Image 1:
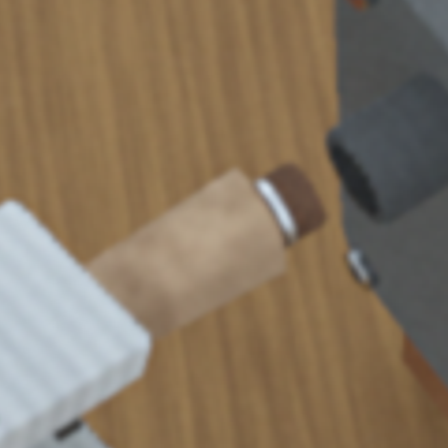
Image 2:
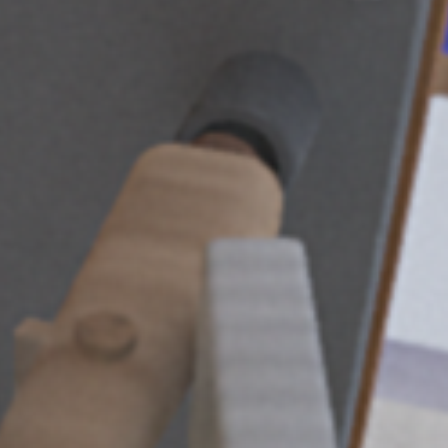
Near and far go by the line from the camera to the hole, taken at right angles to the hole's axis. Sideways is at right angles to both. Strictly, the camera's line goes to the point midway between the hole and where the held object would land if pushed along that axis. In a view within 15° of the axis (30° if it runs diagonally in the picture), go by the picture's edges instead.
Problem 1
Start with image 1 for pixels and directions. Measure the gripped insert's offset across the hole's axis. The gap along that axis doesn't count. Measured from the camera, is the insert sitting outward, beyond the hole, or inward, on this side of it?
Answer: Outward
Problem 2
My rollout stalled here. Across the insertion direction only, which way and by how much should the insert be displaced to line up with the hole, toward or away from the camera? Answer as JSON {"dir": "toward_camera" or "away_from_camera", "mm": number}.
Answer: {"dir": "toward_camera", "mm": 0.6}
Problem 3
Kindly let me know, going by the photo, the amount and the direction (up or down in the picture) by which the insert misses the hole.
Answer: Up, 1.3 mm
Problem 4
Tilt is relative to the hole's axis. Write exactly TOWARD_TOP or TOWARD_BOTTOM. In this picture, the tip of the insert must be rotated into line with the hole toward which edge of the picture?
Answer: TOWARD_TOP
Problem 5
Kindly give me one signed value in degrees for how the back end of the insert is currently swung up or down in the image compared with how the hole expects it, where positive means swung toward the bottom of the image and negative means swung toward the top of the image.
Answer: -2°
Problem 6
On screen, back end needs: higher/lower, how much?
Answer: Lower, 2°
